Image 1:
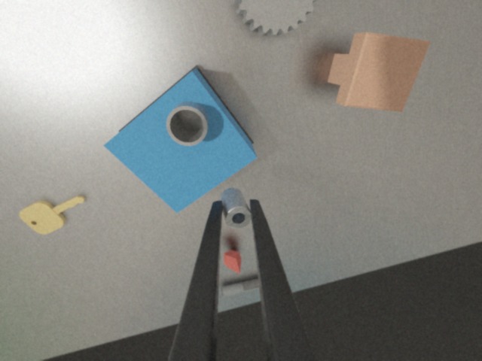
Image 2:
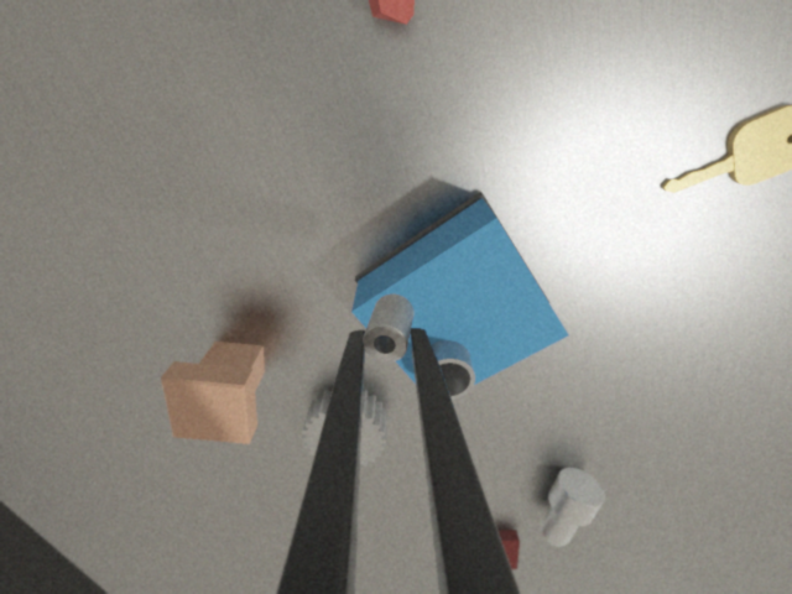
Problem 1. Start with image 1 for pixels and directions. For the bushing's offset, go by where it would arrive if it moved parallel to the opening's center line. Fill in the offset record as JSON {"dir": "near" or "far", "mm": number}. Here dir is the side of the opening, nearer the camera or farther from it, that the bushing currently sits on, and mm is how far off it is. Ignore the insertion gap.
{"dir": "far", "mm": 34.1}
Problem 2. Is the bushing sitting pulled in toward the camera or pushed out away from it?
Pushed out away from the camera, 34.1 mm.
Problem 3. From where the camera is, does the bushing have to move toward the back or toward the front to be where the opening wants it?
front
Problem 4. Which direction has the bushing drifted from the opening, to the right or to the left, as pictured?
It has drifted to the right.
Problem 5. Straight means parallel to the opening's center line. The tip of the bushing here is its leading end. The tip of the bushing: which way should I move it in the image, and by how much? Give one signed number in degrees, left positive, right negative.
-7.3°
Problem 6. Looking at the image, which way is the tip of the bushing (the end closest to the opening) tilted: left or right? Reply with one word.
left
